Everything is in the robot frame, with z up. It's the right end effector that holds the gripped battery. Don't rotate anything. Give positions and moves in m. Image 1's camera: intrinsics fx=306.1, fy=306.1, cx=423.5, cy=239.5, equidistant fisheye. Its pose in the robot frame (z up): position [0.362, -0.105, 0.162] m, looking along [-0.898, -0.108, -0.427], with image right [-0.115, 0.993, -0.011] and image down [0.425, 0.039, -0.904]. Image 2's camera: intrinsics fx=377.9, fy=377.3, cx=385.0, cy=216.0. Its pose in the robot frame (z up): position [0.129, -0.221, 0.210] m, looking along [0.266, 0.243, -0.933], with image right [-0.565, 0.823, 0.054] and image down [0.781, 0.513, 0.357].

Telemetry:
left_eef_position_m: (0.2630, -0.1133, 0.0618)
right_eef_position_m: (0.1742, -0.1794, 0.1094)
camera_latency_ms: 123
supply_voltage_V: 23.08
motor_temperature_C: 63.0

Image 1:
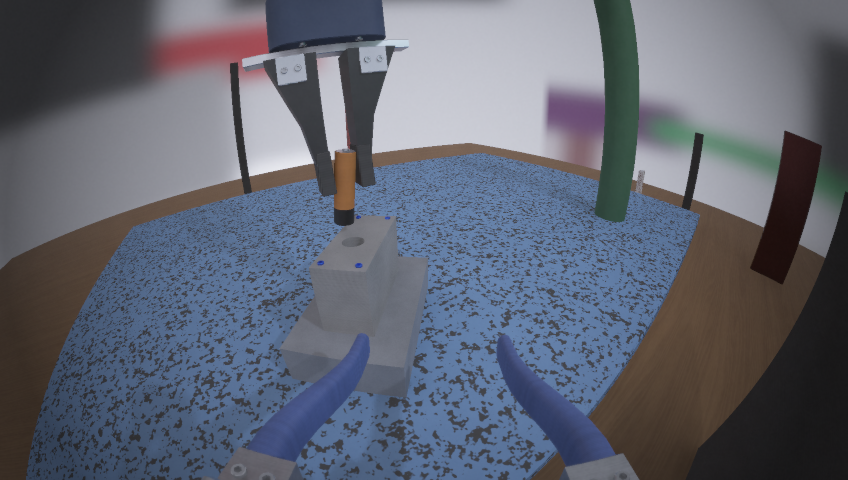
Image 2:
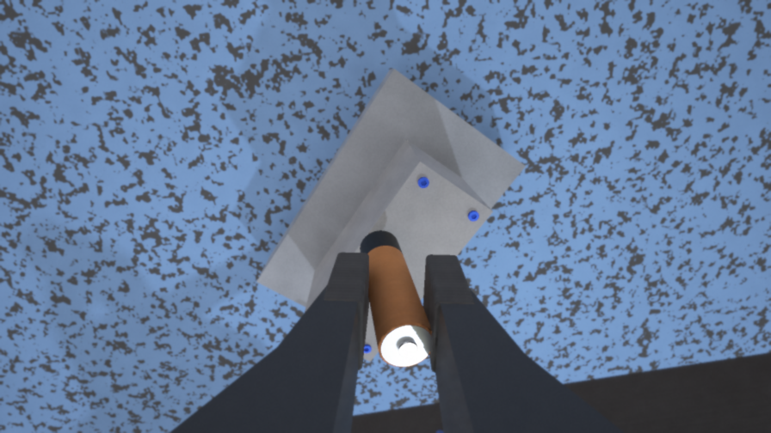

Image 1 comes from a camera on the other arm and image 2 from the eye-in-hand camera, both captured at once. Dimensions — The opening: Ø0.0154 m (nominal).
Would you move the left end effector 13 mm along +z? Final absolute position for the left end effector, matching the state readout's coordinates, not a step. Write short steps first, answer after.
Now at (0.2630, -0.1133, 0.0618)
Move by (0.0000, 0.0000, 0.0130)
x: 0.2630 + 0.0000 = 0.2630
y: -0.1133 + 0.0000 = -0.1133
z: 0.0618 + 0.0130 = 0.0748
Final answer: (0.2630, -0.1133, 0.0748)
